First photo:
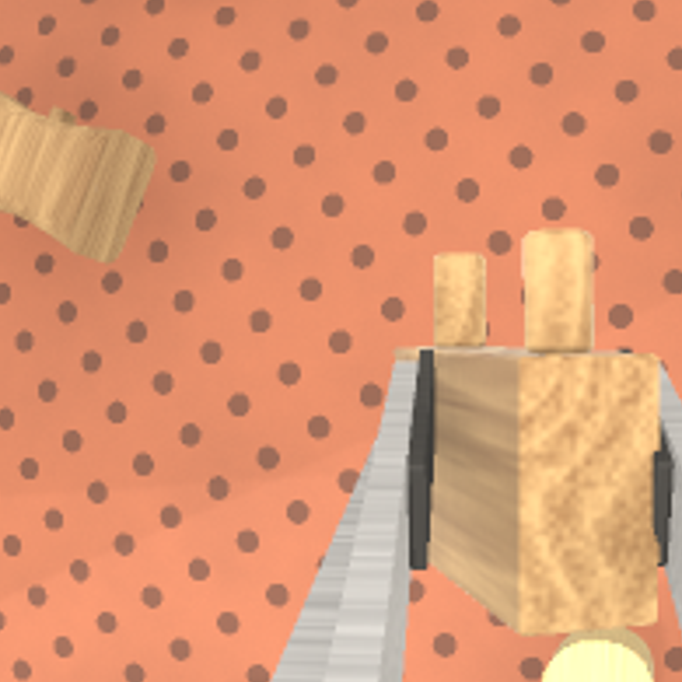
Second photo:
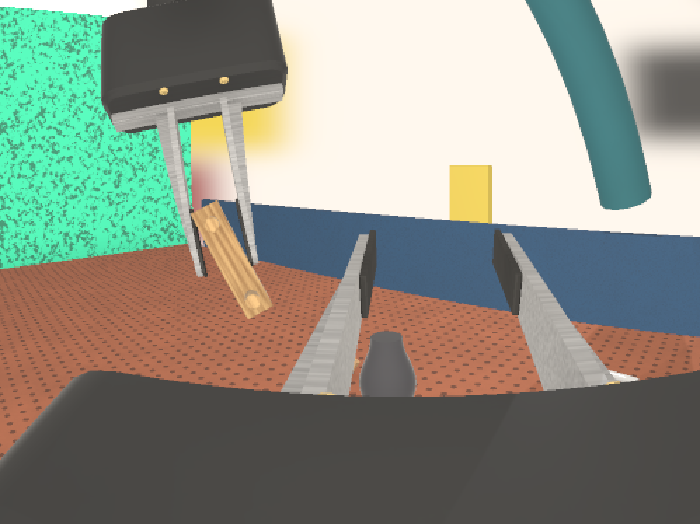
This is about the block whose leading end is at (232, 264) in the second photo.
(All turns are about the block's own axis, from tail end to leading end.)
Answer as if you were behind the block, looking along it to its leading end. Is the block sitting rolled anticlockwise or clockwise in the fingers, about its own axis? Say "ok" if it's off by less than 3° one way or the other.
clockwise
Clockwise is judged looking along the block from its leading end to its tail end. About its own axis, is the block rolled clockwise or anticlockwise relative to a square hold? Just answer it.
anticlockwise
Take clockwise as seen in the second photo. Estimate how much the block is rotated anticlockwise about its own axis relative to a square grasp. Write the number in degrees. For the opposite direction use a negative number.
15
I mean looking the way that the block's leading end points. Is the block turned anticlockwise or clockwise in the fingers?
clockwise
